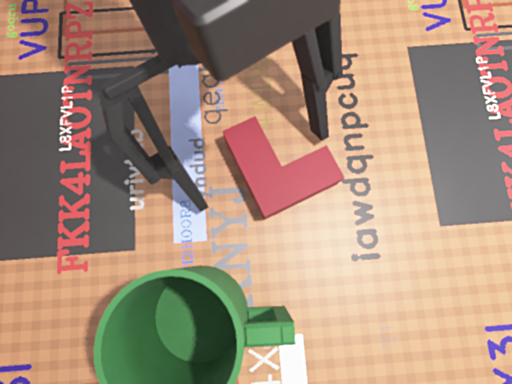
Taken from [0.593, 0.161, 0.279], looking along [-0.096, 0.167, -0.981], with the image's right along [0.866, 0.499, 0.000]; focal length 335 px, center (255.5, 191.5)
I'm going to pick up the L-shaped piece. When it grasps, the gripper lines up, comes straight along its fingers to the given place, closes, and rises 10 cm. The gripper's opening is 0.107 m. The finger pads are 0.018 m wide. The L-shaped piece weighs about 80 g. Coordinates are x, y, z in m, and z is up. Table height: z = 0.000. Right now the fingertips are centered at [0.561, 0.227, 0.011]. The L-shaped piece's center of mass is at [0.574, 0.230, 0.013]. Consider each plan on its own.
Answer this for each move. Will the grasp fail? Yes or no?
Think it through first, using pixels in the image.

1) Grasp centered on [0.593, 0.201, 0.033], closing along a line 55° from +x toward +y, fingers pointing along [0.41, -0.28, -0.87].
Open fingertips: [216, 240] and [346, 179]
Their height above the table: 0.033 m
Way in: clear.
Between the pads: nothing. They close 0.004 m short of it.
Answer: Yes

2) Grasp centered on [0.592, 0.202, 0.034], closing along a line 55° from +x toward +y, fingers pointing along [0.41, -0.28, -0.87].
Open fingertips: [216, 238] and [346, 177]
Their height above the table: 0.034 m
Way in: clear.
Between the pads: nothing. They close 0.004 m short of it.
Answer: Yes

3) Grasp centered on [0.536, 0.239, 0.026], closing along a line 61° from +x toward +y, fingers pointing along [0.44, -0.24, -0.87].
Open fingertips: [183, 168] and [299, 103]
Their height above the table: 0.026 m
Way in: clear.
The fingers overlap it by 0.005 m from their tips.
Width at the pads: 0.029 m
Once gripped, the pads press on it head-on.
Weight: about 80 g
Center of mass: [277, 171]
The pads can hold that.
Answer: No

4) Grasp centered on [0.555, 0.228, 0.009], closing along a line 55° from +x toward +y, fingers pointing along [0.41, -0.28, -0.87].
Open fingertips: [197, 190] and [313, 136]
Their height above the table: 0.009 m
Way in: clear.
The fingers overlap it by 0.024 m from their tips.
Width at the pads: 0.029 m
Once gripped, the pads press on it head-on.
Weight: about 80 g
Center of mass: [277, 171]
The pads can hold that.
Answer: No

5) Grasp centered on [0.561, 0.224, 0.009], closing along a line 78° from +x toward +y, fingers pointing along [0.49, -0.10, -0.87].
Open fingertips: [216, 218] and [302, 125]
Their height above the table: 0.009 m
Way in: clear.
The fingers overlap it by 0.024 m from their tips.
Width at the pads: 0.040 m
Once gripped, the pads press on it head-on.
Weight: about 80 g
Center of mass: [277, 171]
The pads can hold that.
Answer: No

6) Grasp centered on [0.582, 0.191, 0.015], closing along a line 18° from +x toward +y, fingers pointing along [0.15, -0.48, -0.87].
Open fingertips: [197, 203] and [329, 231]
Their height above the table: 0.015 m
Way in: clear.
The fingers overlap it by 0.017 m from their tips.
They meet a corner or a slope.
That's too steep for friction to hold.
Answer: Yes

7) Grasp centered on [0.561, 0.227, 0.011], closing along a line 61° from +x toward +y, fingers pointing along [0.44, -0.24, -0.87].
Open fingertips: [205, 200] and [315, 135]
Their height above the table: 0.011 m
Way in: clear.
The fingers overlap it by 0.022 m from their tips.
Width at the pads: 0.030 m
Once gripped, the pads press on it head-on.
Weight: about 80 g
Center of mass: [277, 171]
The pads can hold that.
Answer: No

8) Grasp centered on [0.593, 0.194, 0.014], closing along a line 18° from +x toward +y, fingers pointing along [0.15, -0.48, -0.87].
Open fingertips: [210, 206] and [342, 234]
Their height above the table: 0.014 m
Way in: clear.
The fingers overlap it by 0.018 m from their tips.
They meet a corner or a slope.
That's too steep for friction to hold.
Answer: Yes
